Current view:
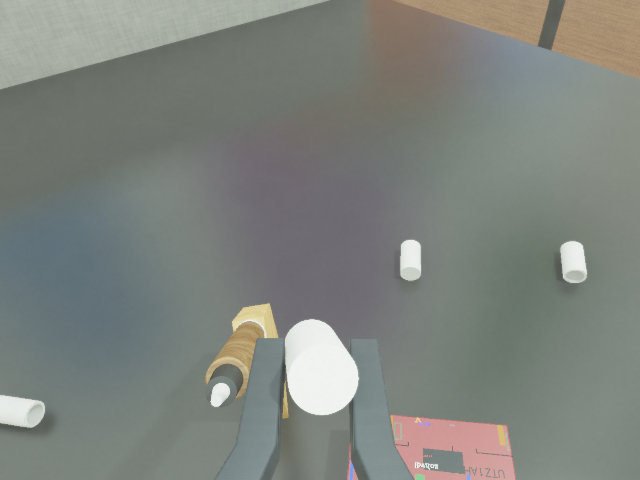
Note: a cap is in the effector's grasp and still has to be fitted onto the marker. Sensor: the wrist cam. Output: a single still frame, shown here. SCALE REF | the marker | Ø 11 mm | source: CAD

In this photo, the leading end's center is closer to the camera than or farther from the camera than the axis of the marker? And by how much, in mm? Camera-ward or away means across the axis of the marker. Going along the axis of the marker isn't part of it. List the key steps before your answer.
Leading end at (311, 346), marker at (216, 401)
Gap along the axis ≈ 0.6 mm
Pushed straight on, it lands at (310, 345)
Its miss has a component of 75.2 px closer to the camera
Scale that way ≈ 3.36 px/mm
Offset = 75.2 / 3.36 = 22.4 mm
Answer: closer, 22.4 mm
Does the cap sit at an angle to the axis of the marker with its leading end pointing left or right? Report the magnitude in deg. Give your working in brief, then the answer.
Leading end at (311, 346)
30 mm back along its center line: (323, 378)
If it were straight, that would be at (314, 377)
The difference has a component of 8.0 px right
At about 4.29 px/mm, that's 8.0 / 4.29 = 1.9 mm
Its rear end leans asin(1.9 / 30) = 4° that way, so its leading end points left
Answer: left, 4°
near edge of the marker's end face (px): (217, 395)
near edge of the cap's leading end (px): (317, 320)
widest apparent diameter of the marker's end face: 11 px
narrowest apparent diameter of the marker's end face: 11 px
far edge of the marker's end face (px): (214, 406)
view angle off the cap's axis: 15°
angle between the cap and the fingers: 48°
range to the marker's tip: 14.2 cm
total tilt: 4°
